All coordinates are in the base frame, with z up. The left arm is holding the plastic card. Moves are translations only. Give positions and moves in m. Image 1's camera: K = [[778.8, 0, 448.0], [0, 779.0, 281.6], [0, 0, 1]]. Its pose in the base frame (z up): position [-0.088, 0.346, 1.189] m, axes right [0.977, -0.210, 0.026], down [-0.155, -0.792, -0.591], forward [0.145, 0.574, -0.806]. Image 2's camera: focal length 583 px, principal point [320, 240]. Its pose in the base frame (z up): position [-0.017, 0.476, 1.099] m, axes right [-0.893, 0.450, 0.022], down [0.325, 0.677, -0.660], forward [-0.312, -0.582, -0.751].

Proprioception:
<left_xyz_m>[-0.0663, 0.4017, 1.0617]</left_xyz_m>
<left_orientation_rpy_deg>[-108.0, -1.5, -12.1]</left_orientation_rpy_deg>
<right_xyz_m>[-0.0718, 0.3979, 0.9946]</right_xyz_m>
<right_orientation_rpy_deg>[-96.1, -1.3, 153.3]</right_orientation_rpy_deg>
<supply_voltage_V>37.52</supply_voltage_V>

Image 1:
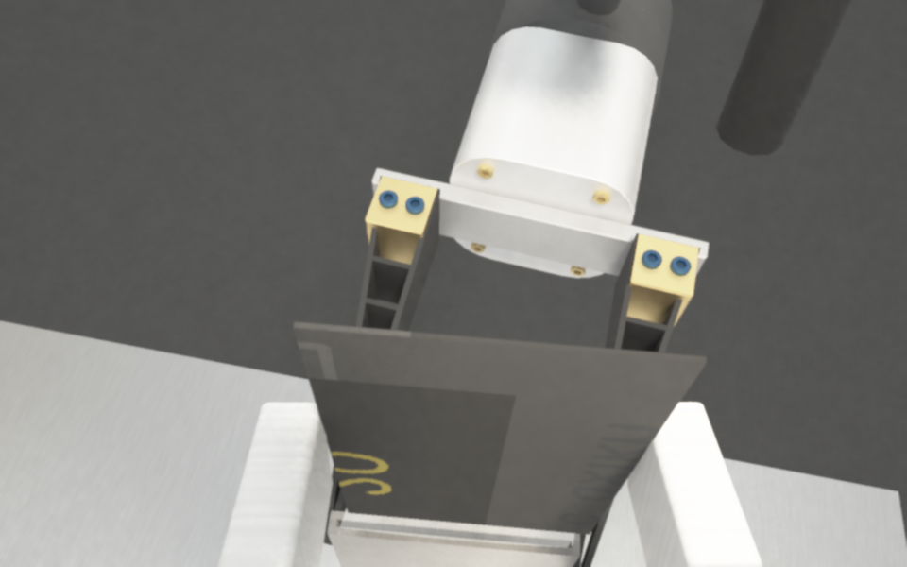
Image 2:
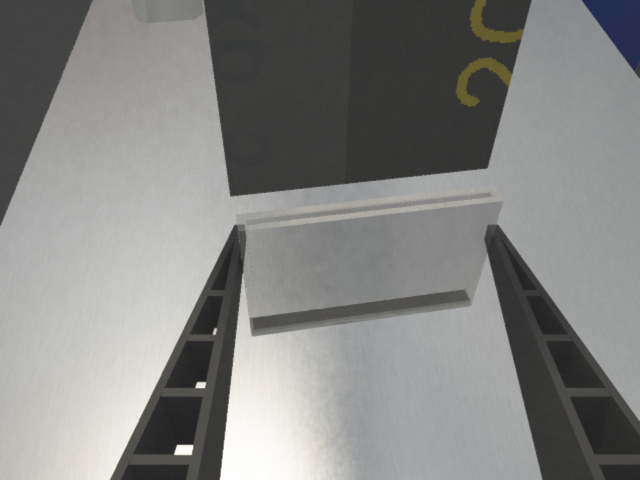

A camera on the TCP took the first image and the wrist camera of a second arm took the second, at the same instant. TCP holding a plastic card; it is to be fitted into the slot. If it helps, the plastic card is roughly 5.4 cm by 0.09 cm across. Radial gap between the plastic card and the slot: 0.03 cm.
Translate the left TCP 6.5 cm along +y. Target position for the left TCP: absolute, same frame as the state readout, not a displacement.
[-0.0663, 0.4667, 1.0617]

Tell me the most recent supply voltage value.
37.52 V
